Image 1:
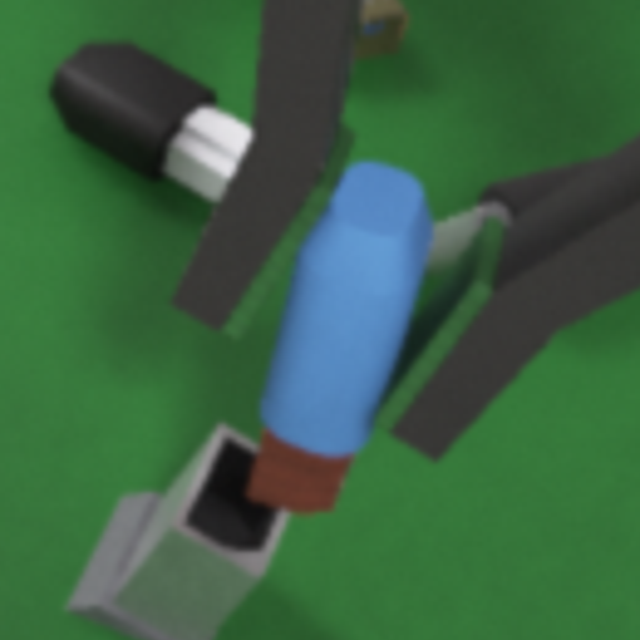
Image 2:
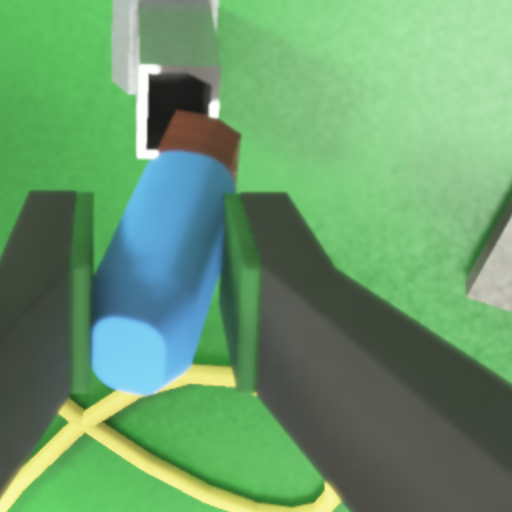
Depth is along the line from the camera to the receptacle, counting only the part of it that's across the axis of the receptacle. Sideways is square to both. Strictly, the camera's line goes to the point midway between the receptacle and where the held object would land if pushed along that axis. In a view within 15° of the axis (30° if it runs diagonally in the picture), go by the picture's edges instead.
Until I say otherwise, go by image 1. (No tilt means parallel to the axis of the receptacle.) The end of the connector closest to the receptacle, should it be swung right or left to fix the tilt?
It should be swung left.

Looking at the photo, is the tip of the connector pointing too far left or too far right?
It's pointing too far right.

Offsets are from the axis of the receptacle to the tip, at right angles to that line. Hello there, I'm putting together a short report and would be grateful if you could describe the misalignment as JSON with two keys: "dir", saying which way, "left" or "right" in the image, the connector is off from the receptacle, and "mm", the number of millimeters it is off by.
{"dir": "right", "mm": 3.9}
